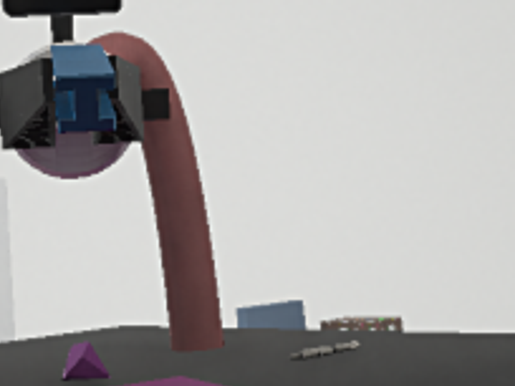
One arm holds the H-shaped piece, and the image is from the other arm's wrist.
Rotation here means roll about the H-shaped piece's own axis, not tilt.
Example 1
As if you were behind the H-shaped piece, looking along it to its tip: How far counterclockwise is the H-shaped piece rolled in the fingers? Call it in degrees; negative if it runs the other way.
0
